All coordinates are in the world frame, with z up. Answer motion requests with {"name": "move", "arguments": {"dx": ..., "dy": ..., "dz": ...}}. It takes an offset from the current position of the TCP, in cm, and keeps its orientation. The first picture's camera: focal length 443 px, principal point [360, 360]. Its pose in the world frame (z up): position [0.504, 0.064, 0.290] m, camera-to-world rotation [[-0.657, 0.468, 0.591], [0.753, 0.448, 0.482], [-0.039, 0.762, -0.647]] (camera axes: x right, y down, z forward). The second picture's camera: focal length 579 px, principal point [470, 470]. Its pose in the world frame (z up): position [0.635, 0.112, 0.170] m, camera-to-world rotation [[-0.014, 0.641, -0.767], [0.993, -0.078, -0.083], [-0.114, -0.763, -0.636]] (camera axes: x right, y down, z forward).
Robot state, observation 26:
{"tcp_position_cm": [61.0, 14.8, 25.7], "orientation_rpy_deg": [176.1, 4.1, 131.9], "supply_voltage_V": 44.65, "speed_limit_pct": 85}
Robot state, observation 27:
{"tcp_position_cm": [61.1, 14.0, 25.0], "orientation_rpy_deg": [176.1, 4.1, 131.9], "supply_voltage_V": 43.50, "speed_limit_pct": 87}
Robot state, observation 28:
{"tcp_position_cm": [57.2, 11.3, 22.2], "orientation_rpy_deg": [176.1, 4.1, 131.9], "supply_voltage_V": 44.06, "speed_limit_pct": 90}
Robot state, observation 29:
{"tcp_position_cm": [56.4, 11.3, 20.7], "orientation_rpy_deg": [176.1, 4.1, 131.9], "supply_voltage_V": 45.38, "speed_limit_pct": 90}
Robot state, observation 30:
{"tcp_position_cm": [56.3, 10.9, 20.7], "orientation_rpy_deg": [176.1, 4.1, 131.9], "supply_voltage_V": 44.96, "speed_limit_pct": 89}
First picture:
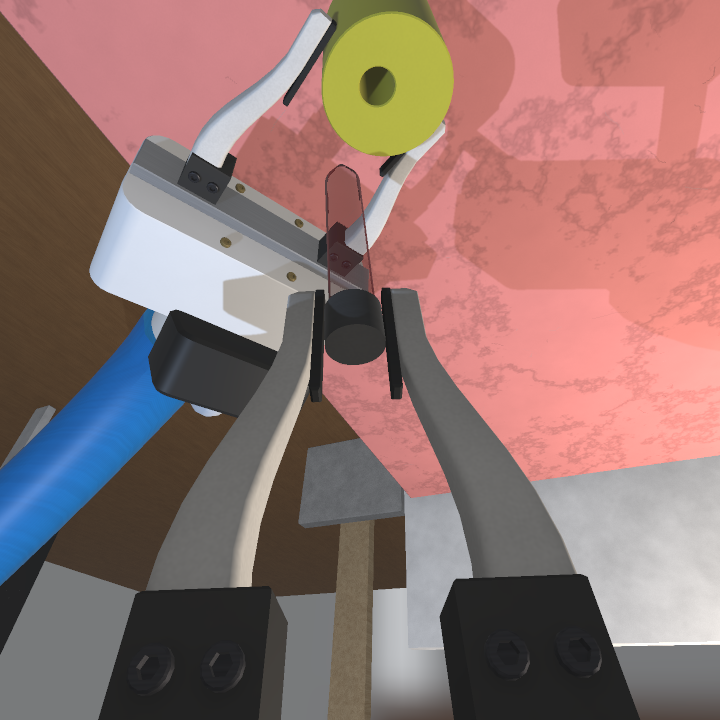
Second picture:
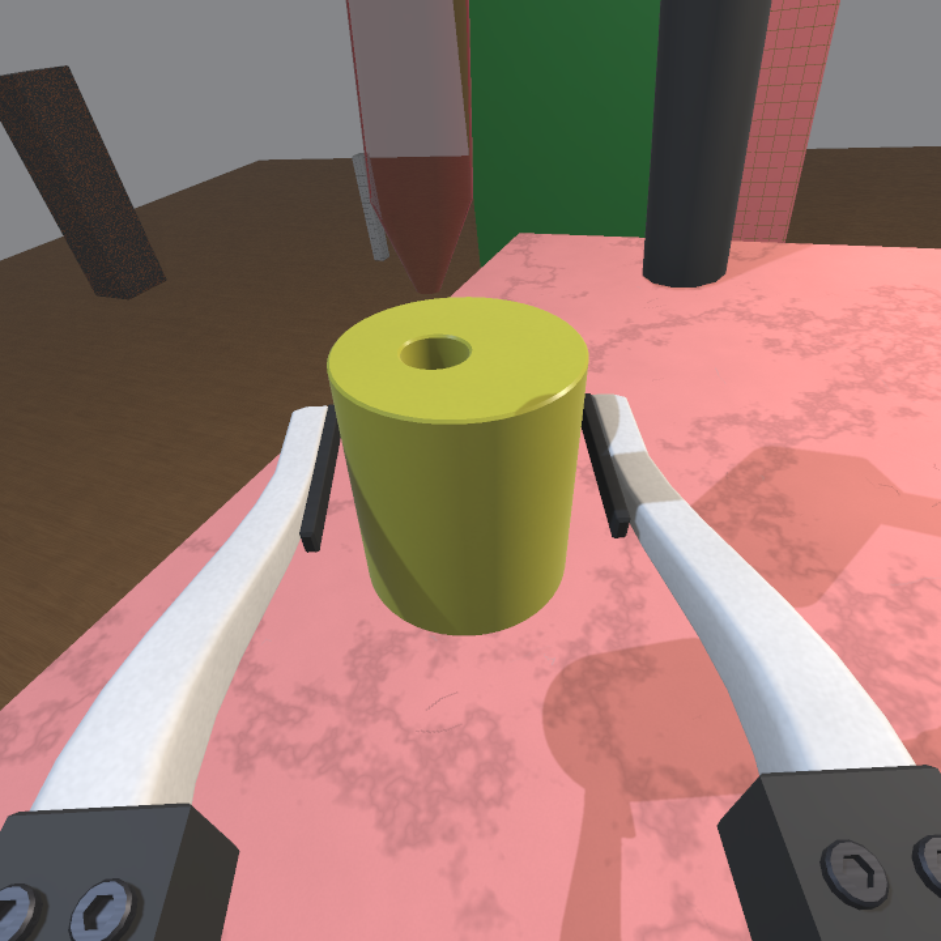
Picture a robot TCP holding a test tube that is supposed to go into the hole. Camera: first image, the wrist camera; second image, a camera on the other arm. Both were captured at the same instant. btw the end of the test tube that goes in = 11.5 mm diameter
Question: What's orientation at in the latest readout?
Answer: [176.1, 4.1, 131.9]
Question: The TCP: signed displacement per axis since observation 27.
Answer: [-4.8, -3.1, -4.3]
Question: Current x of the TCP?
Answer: 56.3
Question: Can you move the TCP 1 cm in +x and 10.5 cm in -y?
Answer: {"name": "move", "arguments": {"dx": 1.0, "dy": -10.5, "dz": 0.0}}
